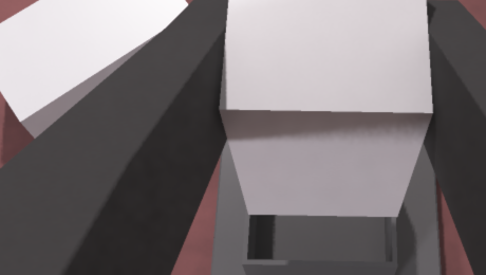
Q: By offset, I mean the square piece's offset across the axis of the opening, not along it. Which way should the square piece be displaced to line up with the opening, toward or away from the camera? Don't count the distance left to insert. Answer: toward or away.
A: toward

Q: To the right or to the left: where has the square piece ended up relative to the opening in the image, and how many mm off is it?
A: To the right, 0.7 mm

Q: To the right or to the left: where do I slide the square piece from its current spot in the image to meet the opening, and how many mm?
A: To the left, 0.7 mm

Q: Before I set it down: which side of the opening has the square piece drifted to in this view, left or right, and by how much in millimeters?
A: Right, 0.7 millimeters
